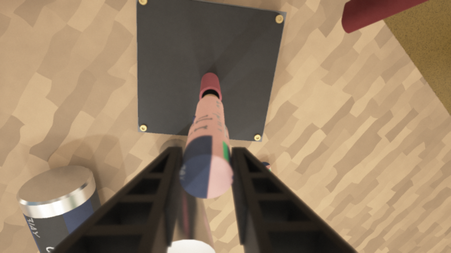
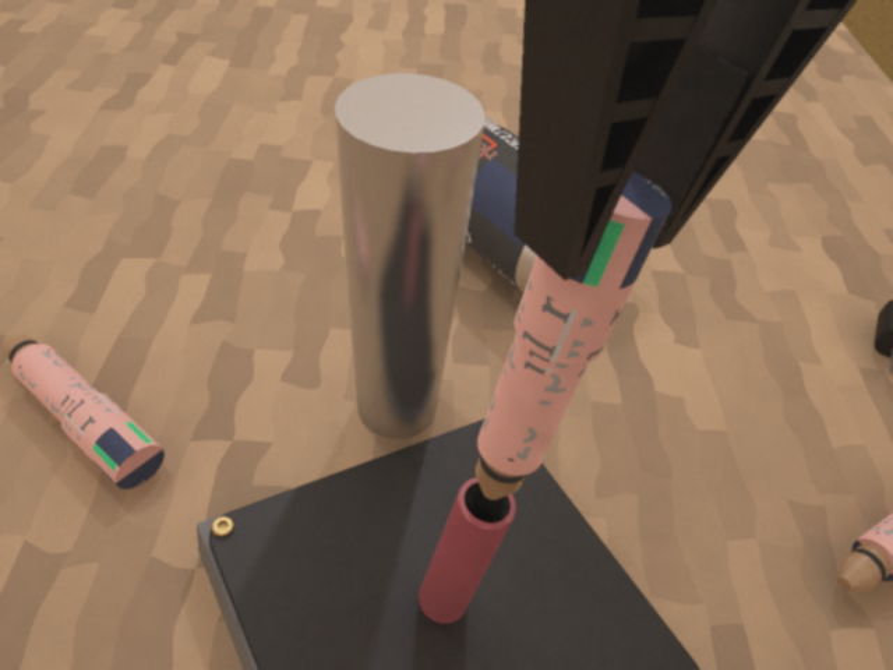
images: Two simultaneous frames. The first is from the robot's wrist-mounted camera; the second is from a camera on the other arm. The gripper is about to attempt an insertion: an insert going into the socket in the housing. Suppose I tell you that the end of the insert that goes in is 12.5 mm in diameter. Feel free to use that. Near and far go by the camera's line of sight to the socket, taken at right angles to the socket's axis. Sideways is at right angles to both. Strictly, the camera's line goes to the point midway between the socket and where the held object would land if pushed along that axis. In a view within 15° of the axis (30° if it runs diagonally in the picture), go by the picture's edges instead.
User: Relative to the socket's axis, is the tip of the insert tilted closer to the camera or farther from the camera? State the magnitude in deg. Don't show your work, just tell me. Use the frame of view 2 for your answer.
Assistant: Closer, 2.3°

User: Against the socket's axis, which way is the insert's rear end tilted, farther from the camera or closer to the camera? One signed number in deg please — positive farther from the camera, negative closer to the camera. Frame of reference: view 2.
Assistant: 2.3

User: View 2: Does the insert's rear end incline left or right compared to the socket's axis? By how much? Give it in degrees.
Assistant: Left, 1.1°

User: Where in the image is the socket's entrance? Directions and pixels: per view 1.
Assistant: (210, 97)

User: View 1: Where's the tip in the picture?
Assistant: (210, 99)

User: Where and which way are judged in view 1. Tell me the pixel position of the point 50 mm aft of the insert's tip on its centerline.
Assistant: (209, 129)

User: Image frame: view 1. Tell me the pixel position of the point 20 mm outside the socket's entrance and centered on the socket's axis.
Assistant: (210, 105)

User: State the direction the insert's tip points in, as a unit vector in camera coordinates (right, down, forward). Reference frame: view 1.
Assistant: [-0.04, -0.41, 0.91]

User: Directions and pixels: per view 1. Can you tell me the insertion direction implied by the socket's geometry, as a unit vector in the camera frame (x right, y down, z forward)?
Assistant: [-0.06, -0.38, 0.92]

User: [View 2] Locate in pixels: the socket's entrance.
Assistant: (487, 501)

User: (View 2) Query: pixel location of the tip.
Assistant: (492, 491)

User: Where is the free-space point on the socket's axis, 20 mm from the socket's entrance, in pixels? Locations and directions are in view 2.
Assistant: (507, 458)

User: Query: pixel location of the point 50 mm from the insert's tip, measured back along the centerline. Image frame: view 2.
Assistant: (548, 357)

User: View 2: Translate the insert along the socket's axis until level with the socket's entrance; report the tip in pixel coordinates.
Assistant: (487, 501)

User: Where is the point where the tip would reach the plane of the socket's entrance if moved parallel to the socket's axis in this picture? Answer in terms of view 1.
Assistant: (210, 97)

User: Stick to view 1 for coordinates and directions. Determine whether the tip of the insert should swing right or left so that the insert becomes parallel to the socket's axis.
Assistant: Left
